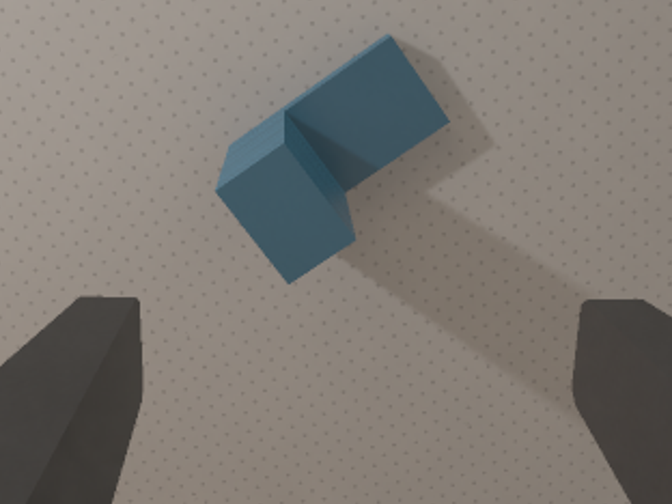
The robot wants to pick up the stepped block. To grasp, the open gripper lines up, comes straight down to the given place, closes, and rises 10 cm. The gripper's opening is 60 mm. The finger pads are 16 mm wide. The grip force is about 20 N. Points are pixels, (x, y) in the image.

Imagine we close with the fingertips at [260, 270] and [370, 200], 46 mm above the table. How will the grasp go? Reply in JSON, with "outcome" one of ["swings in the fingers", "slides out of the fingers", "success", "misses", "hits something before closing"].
{"outcome": "success"}
